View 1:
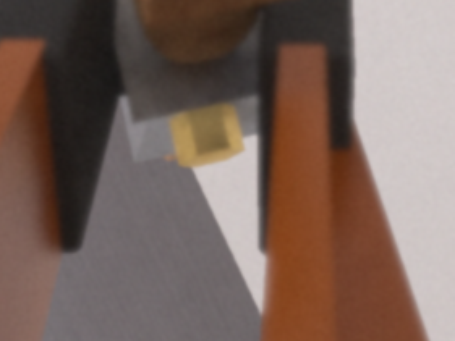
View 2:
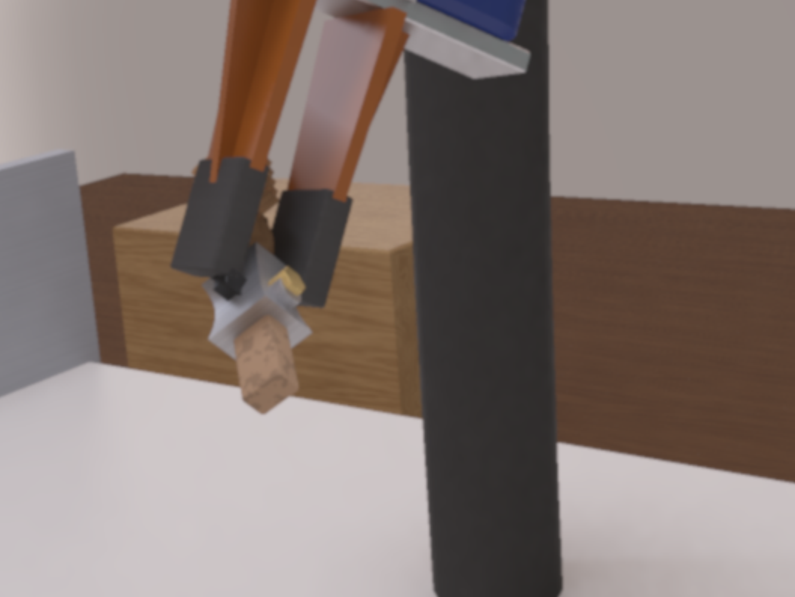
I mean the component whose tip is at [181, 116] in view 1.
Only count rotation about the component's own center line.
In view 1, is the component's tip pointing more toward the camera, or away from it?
Away
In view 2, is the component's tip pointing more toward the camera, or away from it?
Toward
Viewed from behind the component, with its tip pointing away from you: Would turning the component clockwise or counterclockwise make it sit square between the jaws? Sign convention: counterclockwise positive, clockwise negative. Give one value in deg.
-16
